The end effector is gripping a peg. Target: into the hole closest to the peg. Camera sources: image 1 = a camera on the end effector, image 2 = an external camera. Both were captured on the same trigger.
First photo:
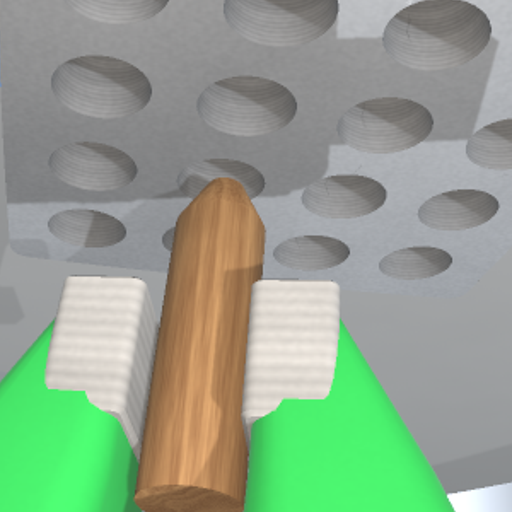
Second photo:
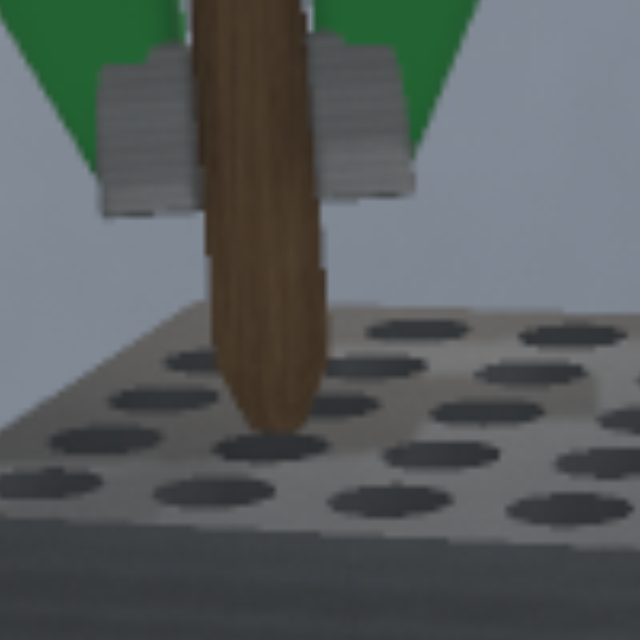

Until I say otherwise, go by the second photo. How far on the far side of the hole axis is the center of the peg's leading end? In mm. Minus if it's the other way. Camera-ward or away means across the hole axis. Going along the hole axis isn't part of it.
0.5
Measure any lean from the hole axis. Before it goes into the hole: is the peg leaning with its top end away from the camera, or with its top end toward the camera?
away
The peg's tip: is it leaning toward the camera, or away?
toward
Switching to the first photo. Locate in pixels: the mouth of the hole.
[220, 182]
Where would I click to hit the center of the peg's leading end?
[225, 190]
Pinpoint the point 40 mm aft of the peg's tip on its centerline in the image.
[192, 476]
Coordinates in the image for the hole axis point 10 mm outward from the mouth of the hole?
[218, 250]
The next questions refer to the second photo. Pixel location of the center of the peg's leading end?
[277, 430]
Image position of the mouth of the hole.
[270, 447]
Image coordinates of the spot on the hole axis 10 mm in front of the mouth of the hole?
[267, 344]
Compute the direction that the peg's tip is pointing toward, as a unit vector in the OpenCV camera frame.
[0.08, 0.99, -0.15]
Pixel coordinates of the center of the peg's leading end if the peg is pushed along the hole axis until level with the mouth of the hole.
[278, 446]
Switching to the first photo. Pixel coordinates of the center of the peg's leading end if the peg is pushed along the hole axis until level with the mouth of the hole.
[225, 180]
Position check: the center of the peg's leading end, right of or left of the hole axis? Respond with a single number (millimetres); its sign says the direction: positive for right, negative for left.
0.6
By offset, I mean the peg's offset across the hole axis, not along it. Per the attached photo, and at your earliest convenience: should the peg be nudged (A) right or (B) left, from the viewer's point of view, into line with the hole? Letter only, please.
B
